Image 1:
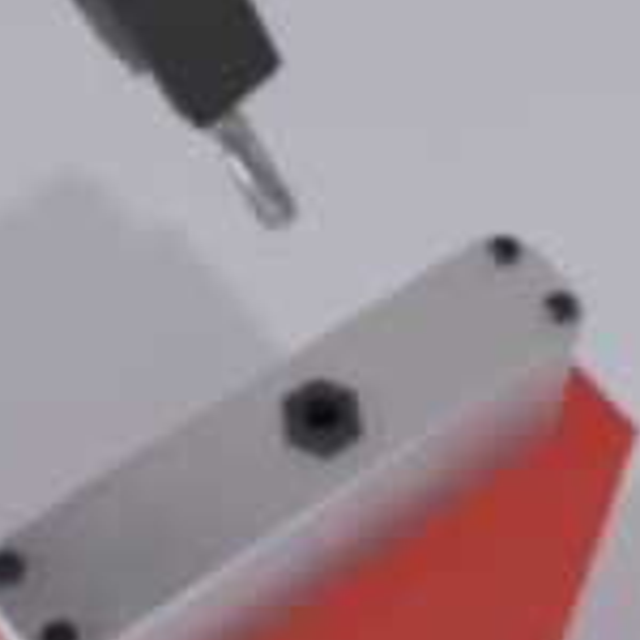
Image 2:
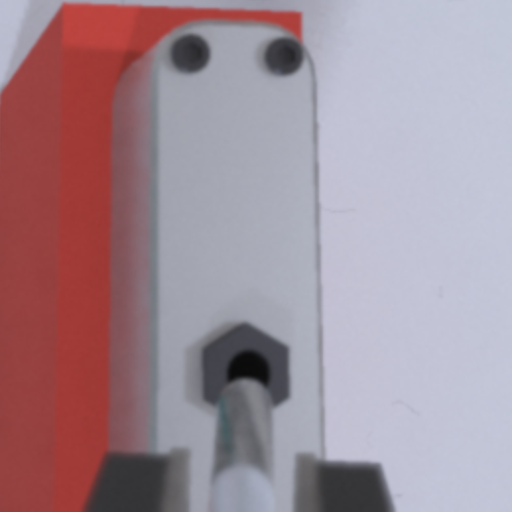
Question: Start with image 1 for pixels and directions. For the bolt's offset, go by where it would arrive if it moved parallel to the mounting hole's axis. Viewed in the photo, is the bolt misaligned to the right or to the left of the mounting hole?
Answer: Left
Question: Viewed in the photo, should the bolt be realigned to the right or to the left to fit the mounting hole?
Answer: Right
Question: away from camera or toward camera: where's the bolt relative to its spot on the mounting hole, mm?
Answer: away from camera, 8.1 mm
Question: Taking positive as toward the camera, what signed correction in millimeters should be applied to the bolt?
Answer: +8.1 mm
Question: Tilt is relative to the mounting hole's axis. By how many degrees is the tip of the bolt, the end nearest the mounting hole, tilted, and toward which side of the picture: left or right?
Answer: 22° to the right
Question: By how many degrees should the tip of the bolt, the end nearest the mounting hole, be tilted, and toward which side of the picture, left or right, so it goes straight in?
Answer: 22° to the left
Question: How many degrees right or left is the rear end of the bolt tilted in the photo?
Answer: 22° left.
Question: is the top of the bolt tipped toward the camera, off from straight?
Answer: no
